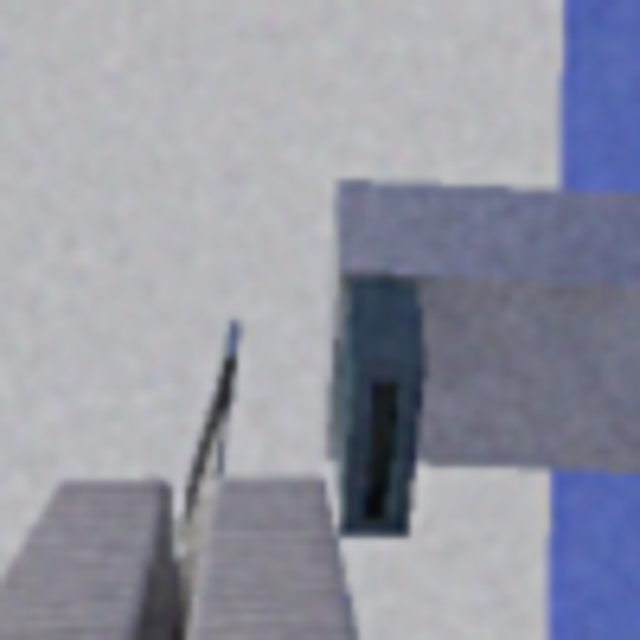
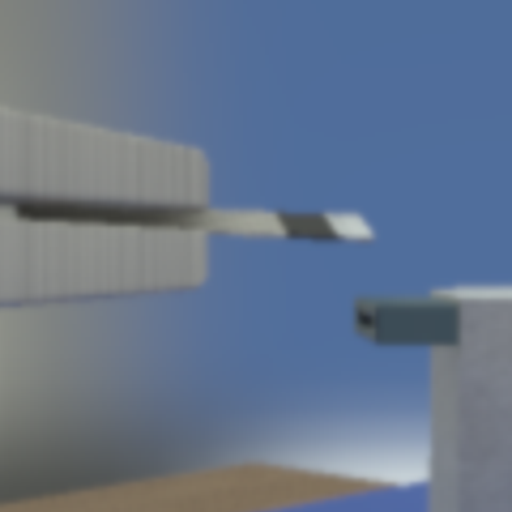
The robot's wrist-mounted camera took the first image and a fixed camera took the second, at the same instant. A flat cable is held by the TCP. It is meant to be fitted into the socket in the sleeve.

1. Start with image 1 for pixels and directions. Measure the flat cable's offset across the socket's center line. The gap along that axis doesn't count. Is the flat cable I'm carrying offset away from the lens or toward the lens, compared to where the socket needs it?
It's offset toward the lens.
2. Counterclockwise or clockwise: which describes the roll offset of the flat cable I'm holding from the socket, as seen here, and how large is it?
Clockwise, 11°.
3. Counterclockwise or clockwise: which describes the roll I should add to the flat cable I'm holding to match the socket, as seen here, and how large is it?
Counterclockwise, 11°.
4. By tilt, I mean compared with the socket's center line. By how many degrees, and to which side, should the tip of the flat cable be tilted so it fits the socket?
3° to the left
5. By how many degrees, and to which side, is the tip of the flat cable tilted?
3° to the right
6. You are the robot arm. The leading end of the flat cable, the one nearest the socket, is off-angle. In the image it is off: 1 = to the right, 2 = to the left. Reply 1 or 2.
1
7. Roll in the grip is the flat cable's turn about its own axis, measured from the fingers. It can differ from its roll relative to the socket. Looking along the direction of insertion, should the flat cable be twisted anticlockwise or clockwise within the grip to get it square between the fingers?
anticlockwise
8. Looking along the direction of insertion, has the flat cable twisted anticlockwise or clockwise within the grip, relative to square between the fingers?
clockwise
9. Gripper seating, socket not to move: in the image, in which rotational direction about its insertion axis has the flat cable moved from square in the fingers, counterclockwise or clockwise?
Clockwise
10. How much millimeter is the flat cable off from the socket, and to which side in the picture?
10.7 mm to the left
